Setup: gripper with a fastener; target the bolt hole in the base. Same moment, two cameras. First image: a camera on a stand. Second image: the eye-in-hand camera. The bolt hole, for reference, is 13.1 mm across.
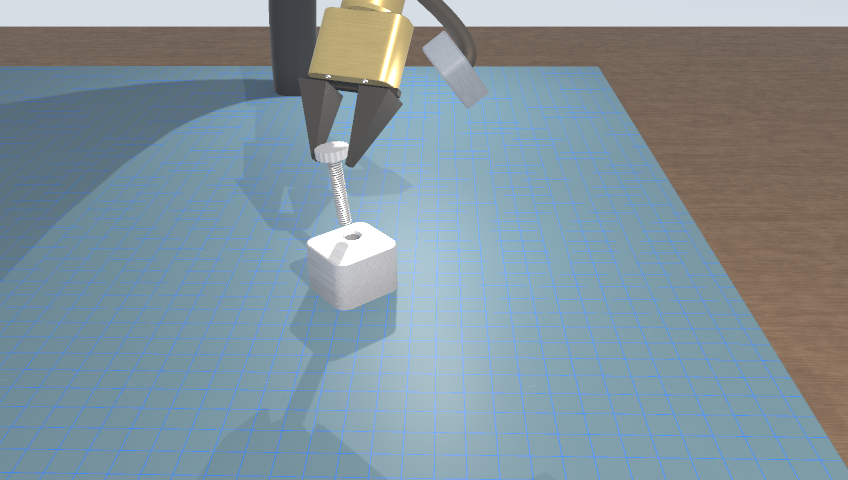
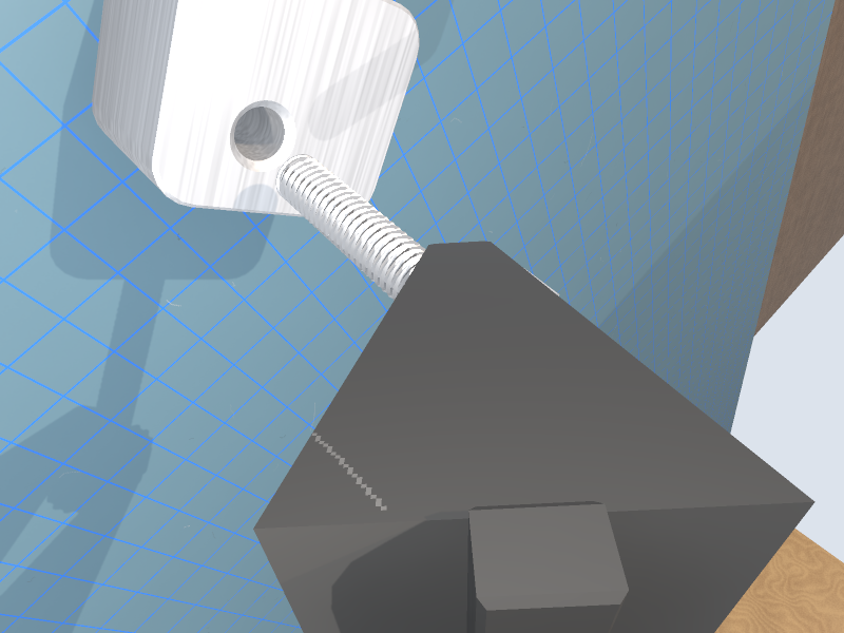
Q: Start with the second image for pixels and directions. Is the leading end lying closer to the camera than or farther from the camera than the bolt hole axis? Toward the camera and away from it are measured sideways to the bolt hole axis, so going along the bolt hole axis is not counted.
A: farther

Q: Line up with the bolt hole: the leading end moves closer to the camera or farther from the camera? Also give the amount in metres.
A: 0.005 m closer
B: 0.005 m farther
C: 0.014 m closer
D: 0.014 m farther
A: A

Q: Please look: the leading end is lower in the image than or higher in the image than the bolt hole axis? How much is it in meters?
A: lower, 0.003 m

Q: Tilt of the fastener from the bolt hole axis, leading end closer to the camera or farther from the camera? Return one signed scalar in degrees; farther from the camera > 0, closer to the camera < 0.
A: -6

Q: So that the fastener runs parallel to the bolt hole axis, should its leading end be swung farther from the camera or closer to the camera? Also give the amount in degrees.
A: farther, 6°
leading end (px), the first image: (345, 222)
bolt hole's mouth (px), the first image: (352, 235)
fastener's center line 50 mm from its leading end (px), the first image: (335, 168)
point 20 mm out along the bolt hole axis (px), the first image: (351, 214)
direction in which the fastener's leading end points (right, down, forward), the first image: [0.12, 0.89, 0.44]
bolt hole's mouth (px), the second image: (264, 137)
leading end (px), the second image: (297, 176)
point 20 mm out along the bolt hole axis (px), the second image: (307, 167)
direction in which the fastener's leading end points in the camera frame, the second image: [-0.64, -0.58, 0.50]
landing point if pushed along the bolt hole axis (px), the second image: (272, 158)
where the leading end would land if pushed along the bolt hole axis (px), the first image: (345, 234)
